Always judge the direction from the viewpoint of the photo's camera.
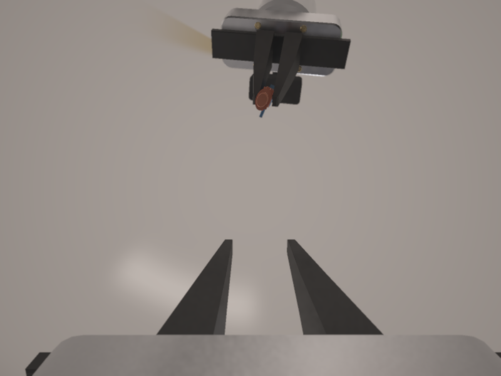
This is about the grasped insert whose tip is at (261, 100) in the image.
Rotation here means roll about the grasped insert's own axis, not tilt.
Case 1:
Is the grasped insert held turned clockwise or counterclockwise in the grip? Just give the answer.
Clockwise
